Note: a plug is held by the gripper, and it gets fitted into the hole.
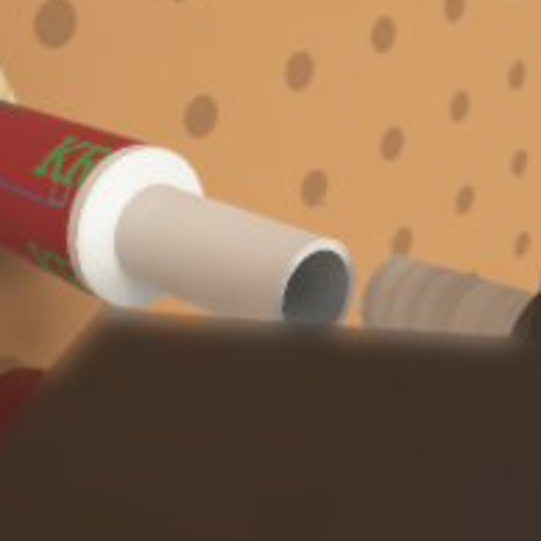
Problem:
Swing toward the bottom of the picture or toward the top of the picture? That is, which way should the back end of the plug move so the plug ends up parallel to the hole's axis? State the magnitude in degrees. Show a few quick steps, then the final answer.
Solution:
Tip at [389, 297]
10 mm back along its center line: [446, 317]
If it were straight, that would be at [446, 317]
The difference has a component of 0.0 px toward the top of the picture
At about 7.31 px/mm, that's 0.0 / 7.31 = 0.0 mm
Its back end leans asin(0.0 / 10) = 0° that way
=> 0°

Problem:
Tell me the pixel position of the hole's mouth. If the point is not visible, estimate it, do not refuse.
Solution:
[316, 296]

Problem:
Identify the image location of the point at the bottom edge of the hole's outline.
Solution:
[300, 341]

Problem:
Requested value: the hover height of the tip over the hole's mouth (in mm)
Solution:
10.1 mm

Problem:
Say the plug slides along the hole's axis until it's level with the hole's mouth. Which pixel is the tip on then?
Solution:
[337, 279]
